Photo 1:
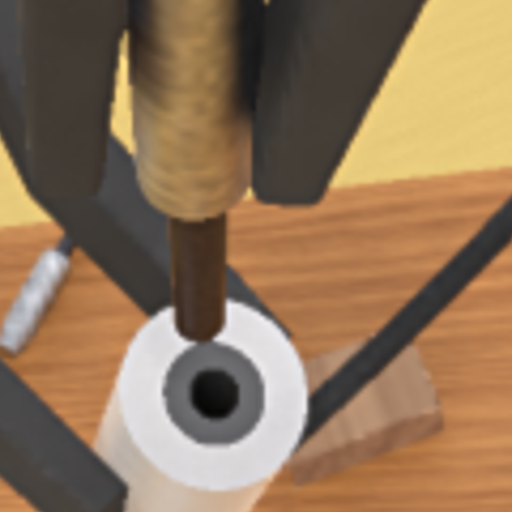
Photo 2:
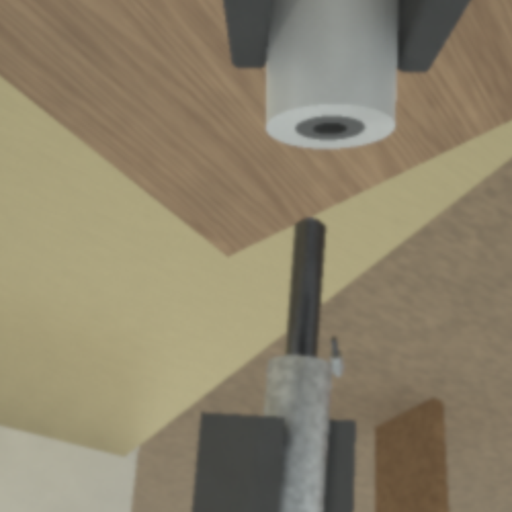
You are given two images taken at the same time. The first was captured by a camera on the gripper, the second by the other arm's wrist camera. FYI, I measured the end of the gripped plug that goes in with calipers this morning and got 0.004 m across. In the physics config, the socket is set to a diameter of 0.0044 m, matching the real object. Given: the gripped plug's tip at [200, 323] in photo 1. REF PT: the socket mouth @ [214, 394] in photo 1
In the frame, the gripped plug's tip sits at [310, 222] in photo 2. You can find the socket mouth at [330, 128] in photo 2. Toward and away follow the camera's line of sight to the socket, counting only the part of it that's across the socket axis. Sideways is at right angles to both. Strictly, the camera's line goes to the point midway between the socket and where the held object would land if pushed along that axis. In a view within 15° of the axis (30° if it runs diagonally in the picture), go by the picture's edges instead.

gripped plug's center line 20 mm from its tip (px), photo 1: [196, 141]
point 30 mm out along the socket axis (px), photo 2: [325, 370]
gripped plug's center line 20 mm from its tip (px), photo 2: [299, 380]
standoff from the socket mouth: 12 mm
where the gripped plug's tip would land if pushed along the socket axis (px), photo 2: [312, 119]
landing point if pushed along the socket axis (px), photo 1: [170, 388]
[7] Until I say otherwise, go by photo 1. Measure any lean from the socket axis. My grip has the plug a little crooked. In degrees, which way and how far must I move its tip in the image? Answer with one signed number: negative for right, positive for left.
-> 14°
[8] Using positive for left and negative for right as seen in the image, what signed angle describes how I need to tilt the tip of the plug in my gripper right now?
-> 14°
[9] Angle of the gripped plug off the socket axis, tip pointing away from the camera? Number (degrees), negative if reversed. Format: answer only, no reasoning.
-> 0
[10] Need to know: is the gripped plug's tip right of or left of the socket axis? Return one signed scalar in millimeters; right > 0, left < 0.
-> -3
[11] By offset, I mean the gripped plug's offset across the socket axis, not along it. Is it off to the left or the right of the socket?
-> left
